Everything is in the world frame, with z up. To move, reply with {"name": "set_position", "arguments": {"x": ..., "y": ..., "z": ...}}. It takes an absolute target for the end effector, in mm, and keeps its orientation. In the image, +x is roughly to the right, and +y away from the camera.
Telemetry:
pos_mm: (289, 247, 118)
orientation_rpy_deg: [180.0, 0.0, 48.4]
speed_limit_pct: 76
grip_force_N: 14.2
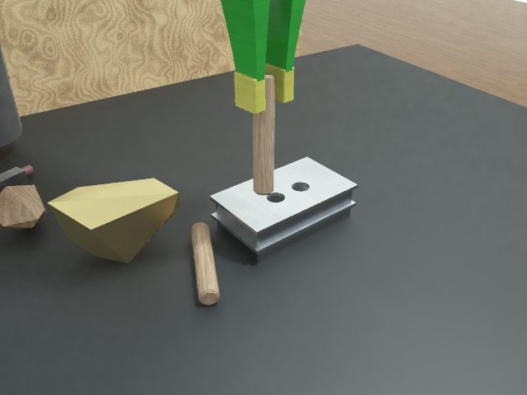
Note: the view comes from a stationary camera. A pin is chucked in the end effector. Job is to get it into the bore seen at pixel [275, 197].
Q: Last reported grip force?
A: 14.2 N

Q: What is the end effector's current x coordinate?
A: 289 mm
